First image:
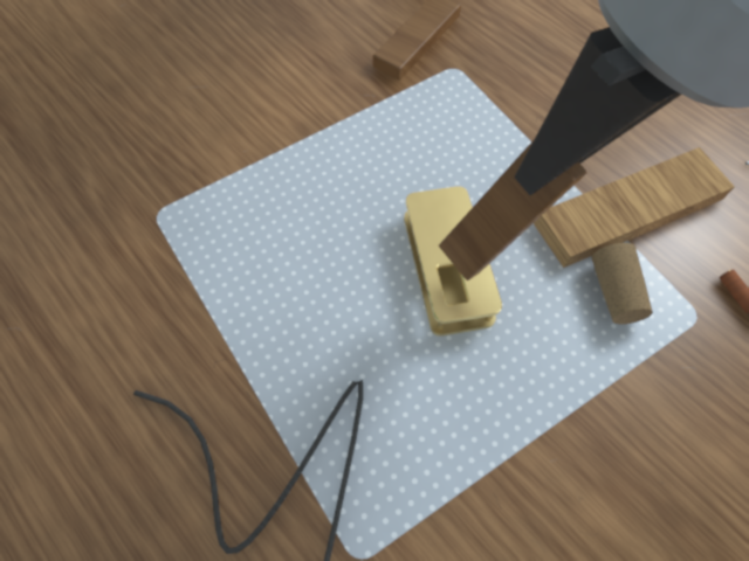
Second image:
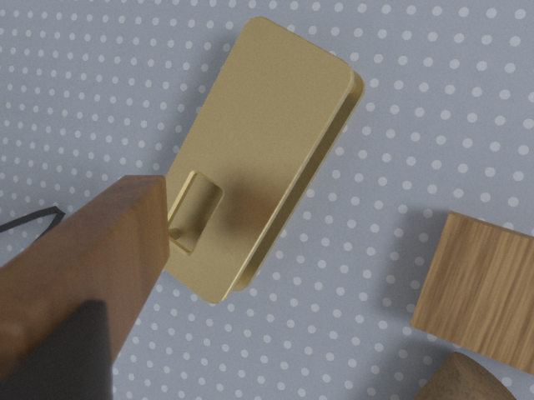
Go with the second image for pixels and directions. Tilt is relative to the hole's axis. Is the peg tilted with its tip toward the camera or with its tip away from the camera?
It's tilted 18.7° with its tip away from the camera.
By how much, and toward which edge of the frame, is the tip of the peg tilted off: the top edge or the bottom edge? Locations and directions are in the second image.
14.4° toward the top edge
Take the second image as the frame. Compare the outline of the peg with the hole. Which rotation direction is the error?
Counterclockwise
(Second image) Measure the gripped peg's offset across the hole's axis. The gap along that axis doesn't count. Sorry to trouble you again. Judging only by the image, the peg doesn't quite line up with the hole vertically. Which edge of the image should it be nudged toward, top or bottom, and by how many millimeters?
Bottom, 0.8 mm
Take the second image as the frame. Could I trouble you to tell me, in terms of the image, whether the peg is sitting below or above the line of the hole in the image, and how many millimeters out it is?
Above, 0.8 mm
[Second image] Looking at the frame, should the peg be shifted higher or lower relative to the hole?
Lower
